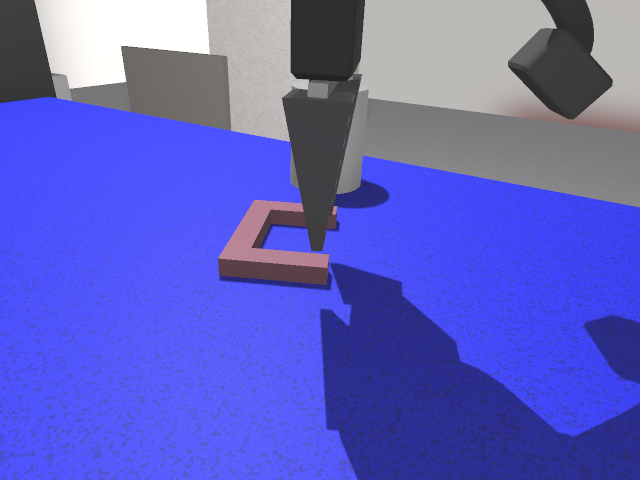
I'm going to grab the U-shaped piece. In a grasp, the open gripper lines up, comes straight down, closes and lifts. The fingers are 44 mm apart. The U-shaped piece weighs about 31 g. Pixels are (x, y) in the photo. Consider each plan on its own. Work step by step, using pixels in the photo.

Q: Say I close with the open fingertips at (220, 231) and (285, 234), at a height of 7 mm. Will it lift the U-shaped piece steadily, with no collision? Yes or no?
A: Way in: clear.
The fingers overlap it by 4 mm from their tips.
Width at the pads: 15 mm
Once gripped, the pads press on it head-on.
Weight: about 31 g
Center of mass: (274, 235), 17 mm horizontally from the middle of where it's gripped
The pads can hold that.
Answer: Yes

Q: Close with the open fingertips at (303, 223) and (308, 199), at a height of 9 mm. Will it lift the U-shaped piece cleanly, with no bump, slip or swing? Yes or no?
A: Way in: clear.
The fingers overlap it by 3 mm from their tips.
Width at the pads: 15 mm
Once gripped, the pads press on it head-on.
Weight: about 31 g
Center of mass: (274, 235), 41 mm horizontally from the middle of where it's gripped
The pads can hold that.
Answer: Yes

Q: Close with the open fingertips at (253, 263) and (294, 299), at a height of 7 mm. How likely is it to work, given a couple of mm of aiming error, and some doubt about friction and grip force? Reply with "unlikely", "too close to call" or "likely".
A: Way in: a finger hits the U-shaped piece at (248, 257).
Answer: unlikely
